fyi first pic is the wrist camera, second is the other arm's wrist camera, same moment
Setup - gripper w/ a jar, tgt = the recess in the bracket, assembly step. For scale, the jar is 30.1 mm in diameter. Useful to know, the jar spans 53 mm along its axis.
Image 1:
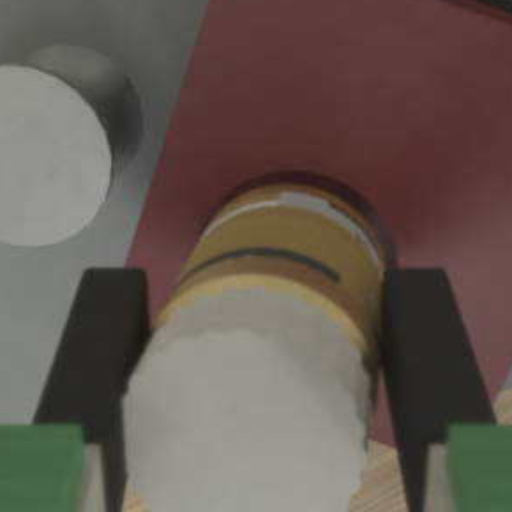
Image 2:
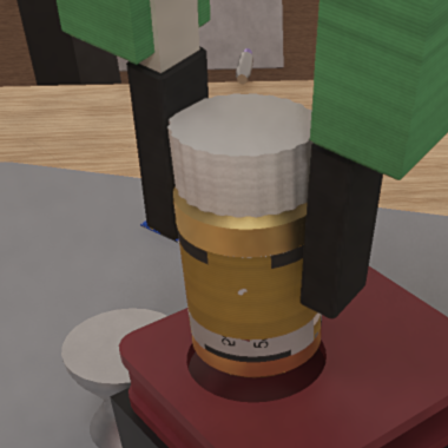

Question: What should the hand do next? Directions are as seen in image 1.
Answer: It's lined up and straight, so guide it straight in.
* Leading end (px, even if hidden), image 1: (291, 270)
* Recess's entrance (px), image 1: (295, 268)
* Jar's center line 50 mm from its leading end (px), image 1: (243, 433)
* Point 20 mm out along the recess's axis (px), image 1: (280, 320)
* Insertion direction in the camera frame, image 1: [0.13, -0.34, 0.93]
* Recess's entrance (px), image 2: (257, 355)
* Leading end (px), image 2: (257, 341)
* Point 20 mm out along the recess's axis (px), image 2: (252, 285)
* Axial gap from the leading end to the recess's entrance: 3 mm
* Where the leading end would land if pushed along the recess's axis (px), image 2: (258, 352)
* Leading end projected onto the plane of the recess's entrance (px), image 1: (293, 263)

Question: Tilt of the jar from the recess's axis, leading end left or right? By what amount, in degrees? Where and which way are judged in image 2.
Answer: 0.0°
